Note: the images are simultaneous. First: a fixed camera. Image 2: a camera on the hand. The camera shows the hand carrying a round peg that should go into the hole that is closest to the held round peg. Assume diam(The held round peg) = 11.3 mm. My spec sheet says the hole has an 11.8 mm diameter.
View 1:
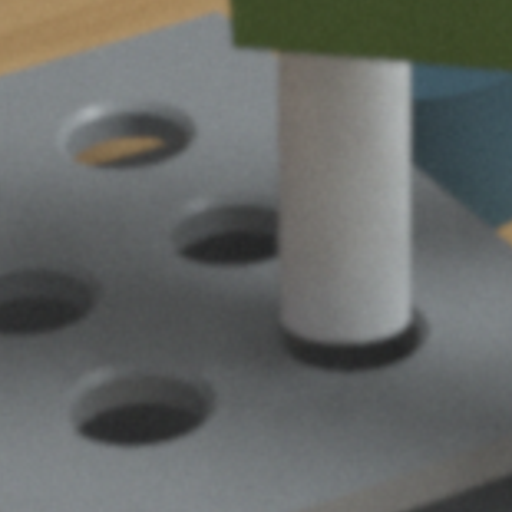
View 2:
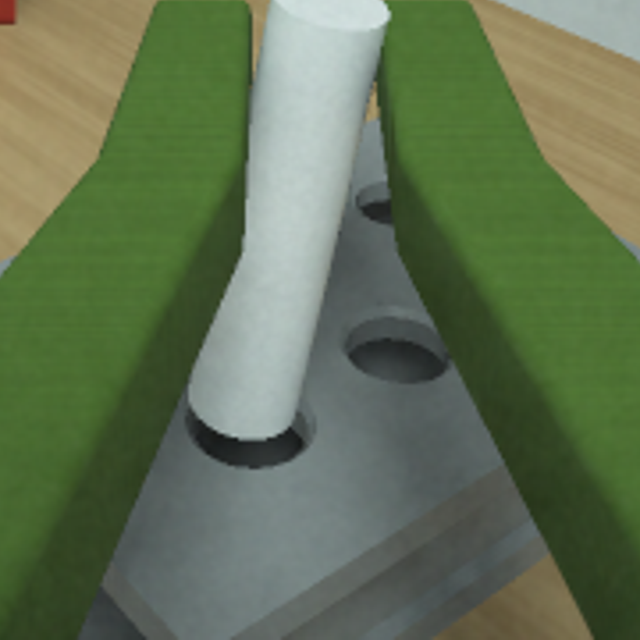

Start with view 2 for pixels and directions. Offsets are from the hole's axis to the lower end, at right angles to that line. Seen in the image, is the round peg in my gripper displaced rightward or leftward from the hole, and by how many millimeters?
Leftward, 1 mm

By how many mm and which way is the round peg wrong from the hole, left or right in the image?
1 mm left

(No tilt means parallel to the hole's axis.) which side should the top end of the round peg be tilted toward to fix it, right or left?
left

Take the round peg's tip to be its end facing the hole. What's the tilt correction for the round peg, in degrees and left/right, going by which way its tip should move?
8° right
